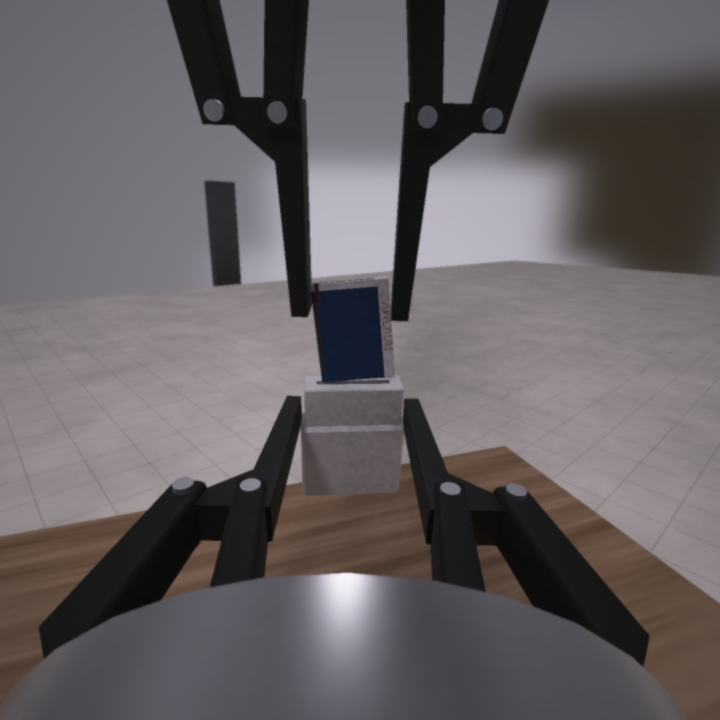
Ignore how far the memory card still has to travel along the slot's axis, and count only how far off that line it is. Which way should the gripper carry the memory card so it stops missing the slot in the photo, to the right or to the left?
It should carry it to the left.

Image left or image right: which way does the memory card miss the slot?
Image right

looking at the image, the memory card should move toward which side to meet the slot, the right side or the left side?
the left side

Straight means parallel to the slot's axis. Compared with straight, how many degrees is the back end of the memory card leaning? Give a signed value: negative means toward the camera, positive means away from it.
+8°

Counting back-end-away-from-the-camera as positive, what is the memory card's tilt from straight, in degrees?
8 degrees

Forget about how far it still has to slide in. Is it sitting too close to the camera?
Yes

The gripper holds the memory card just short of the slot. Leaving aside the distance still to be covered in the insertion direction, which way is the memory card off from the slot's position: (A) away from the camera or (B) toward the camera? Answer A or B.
B

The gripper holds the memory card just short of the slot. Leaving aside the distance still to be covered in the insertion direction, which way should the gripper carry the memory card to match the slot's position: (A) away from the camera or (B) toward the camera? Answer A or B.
A

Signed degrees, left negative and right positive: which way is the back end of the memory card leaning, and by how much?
-7°

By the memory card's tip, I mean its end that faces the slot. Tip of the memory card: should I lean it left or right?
Left.

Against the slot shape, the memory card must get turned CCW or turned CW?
CCW

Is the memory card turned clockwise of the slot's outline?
Yes.

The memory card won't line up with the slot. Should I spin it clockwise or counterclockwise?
Spin it 8° counterclockwise.
